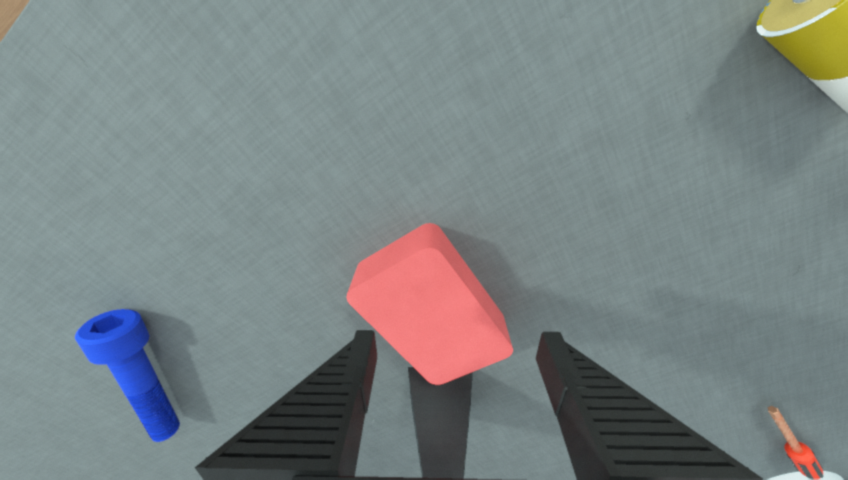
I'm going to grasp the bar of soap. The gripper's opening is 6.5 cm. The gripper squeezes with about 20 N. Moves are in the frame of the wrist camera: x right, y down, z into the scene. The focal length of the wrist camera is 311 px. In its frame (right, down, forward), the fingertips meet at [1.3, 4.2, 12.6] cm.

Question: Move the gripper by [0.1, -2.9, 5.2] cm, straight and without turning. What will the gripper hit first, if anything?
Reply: The bar of soap

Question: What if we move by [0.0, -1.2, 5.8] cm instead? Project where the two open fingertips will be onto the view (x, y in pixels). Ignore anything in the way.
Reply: [391, 291] and [501, 292]

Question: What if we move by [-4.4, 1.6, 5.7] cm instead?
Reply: [316, 338] and [427, 339]

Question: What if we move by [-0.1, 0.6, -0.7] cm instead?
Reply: [370, 365] and [540, 367]

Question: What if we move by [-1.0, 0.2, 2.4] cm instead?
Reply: [364, 331] and [499, 333]

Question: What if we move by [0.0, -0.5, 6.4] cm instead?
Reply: [392, 301] and [499, 302]

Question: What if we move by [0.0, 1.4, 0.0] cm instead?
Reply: [375, 379] and [537, 381]

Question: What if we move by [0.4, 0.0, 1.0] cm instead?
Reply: [388, 336] and [537, 337]
